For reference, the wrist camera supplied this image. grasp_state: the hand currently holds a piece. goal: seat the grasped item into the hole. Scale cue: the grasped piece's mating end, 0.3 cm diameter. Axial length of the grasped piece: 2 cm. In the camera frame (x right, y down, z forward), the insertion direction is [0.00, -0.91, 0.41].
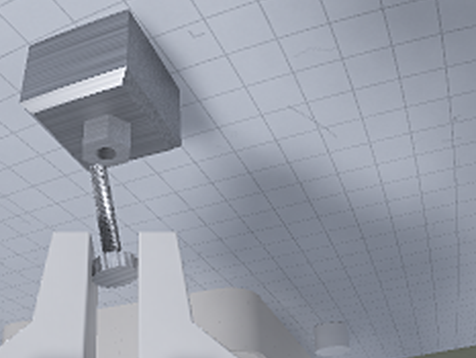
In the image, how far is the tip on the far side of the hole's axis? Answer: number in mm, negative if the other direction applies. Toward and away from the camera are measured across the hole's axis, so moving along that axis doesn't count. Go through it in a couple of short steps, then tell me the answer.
Tip at (98, 169), hole at (106, 153)
Gap along the axis ≈ 9.7 mm
Pushed straight in, it lands at (101, 123)
Its miss has a component of 30.5 px toward the camera
Scale that way ≈ 3.26 px/mm
Offset = 30.5 / 3.26 = 9.4 mm
=> -9.4

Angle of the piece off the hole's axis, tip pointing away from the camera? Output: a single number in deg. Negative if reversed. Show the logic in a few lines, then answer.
If it were straight, the piece would be seen about 57° from end-on
It's seen about 52° from end-on
Its rear end leans 57 - 52 = 5° toward the camera, so its tip points away from the camera
=> +5

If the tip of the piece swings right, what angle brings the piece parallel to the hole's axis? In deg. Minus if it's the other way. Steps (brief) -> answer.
Tip at (98, 169)
20 mm back along its center line: (116, 275)
If it were straight, that would be at (92, 280)
The difference has a component of 23.0 px right
At about 6.7 px/mm, that's 23.0 / 6.7 = 3.4 mm
Its rear end leans asin(3.4 / 20) = 10° that way, so its tip points left
=> +10

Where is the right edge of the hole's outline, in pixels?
(116, 154)

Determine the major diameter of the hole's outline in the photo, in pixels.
22 px

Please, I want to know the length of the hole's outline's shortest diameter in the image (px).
12 px

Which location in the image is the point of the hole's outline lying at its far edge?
(105, 159)

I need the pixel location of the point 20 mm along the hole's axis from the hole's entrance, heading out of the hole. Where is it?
(101, 249)

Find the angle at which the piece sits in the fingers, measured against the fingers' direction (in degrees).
11°
